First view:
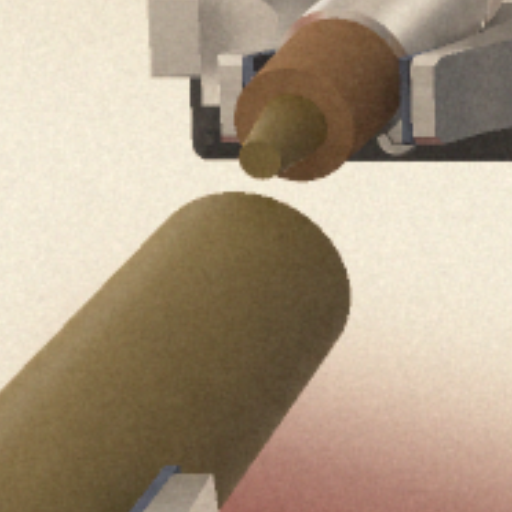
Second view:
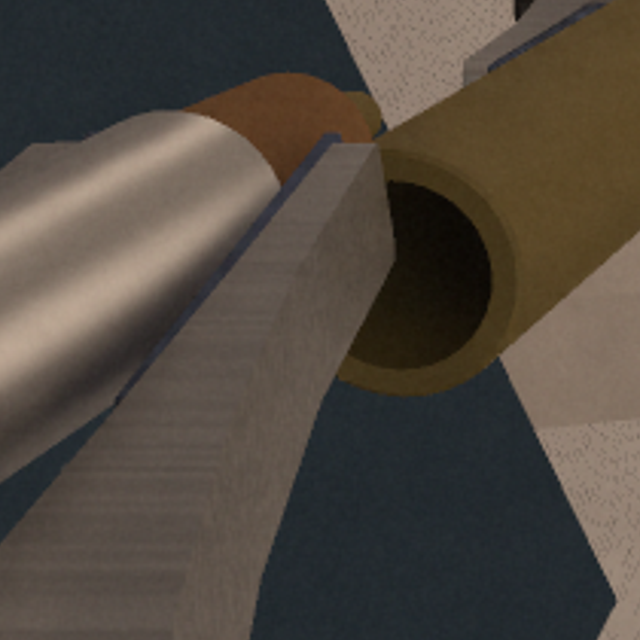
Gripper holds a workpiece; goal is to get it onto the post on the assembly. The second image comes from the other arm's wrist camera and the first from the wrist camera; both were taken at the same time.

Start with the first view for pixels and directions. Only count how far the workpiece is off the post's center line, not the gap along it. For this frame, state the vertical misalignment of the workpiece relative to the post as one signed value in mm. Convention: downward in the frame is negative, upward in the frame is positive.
-9.2 mm
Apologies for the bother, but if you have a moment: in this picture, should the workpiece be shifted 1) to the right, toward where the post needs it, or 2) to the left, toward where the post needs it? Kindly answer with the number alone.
1
